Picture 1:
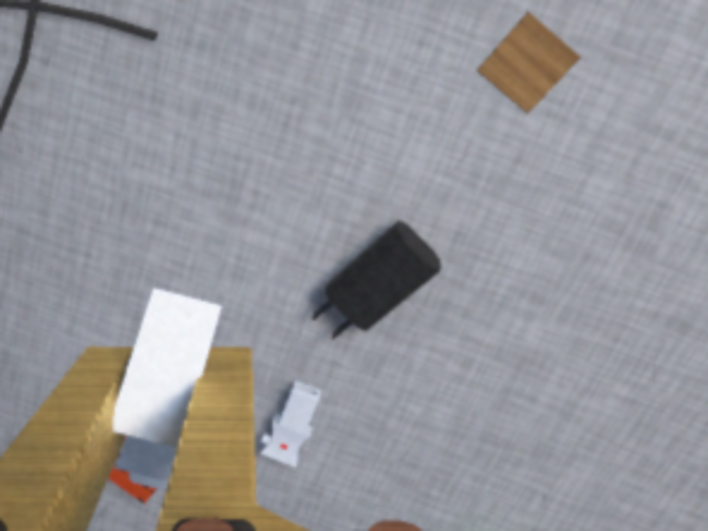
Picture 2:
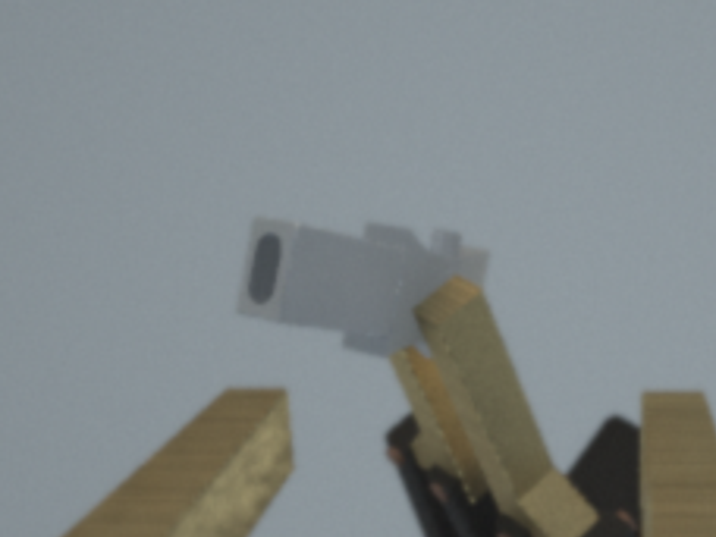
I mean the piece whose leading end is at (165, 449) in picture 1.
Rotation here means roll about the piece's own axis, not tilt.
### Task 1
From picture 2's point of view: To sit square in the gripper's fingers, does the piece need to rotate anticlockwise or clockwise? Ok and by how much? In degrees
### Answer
Clockwise, 13°
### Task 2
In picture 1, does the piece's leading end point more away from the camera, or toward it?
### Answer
Away
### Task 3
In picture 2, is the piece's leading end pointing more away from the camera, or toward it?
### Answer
Toward
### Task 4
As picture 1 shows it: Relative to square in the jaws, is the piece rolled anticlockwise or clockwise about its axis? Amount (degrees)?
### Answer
Clockwise, 13°
